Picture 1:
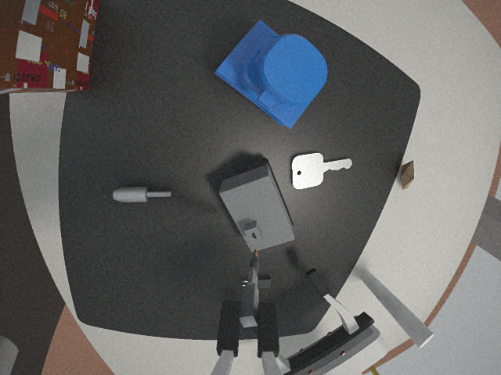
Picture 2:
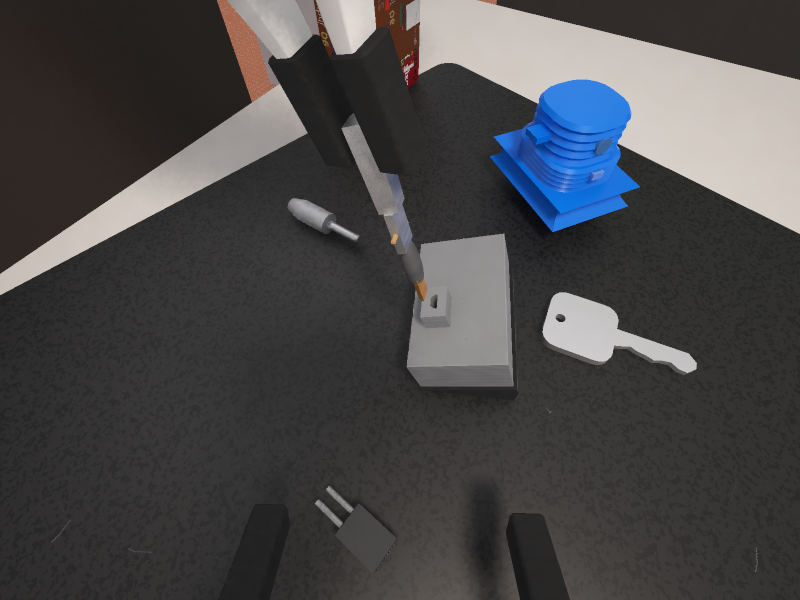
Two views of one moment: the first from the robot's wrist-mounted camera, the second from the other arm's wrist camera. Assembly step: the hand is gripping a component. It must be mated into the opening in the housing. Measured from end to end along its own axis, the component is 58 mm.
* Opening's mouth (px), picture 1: (253, 235)
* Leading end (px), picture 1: (255, 252)
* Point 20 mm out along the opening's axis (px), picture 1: (253, 256)
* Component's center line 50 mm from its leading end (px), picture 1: (249, 309)
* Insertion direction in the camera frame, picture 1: [0.02, -0.47, 0.88]
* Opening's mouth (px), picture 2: (433, 301)
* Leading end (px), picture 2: (423, 295)
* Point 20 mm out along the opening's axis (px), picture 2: (418, 267)
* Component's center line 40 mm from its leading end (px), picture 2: (385, 187)
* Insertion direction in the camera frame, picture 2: [0.31, 0.54, 0.78]
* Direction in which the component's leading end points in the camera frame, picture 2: [0.28, 0.67, 0.68]
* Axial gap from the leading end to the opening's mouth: 0.0114 m
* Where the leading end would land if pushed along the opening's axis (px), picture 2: (432, 313)
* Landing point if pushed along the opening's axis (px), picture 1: (256, 240)

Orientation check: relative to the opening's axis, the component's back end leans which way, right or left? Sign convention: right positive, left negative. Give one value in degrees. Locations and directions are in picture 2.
5

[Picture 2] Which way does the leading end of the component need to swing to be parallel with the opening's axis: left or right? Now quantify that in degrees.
Right, 5°

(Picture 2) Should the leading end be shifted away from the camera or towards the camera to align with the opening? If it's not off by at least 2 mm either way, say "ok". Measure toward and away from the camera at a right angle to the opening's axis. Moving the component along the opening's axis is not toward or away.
Away

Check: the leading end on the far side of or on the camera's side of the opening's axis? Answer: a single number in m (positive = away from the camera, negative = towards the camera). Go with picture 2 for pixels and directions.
-0.0043

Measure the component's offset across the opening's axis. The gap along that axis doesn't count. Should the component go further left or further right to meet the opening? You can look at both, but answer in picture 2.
right

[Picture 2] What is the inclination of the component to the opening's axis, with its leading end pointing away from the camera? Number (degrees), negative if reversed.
-9
